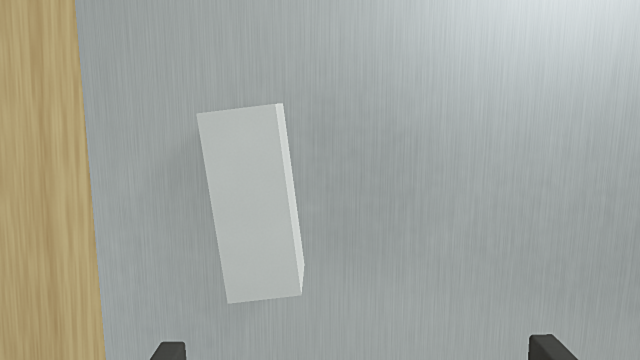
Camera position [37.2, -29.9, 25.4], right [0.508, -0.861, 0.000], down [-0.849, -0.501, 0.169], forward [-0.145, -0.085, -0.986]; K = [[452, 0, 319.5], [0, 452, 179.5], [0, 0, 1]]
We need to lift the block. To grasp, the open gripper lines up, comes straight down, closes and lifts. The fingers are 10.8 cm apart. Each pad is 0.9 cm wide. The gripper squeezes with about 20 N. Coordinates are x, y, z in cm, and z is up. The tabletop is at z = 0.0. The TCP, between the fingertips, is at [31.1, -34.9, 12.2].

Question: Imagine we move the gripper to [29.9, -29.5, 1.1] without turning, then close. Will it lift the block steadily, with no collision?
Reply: Yes.

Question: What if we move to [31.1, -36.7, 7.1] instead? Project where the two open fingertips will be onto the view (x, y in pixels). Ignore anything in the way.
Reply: [258, 312] and [509, 307]
